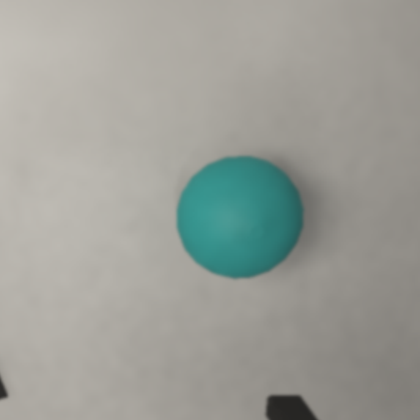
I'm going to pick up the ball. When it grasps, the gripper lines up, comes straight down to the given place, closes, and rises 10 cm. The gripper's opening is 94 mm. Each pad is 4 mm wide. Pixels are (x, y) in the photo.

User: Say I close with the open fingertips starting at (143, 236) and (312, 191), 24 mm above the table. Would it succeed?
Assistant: Yes.
